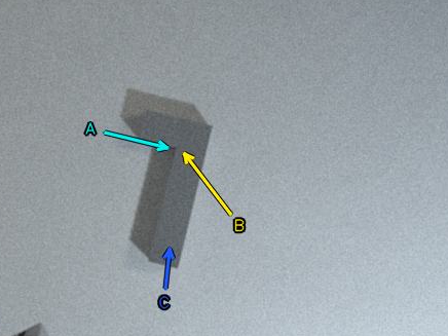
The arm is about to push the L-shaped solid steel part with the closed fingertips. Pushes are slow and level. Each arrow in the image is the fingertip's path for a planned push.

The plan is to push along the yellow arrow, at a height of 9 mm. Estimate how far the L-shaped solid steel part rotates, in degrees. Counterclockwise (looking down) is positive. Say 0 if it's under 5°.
16
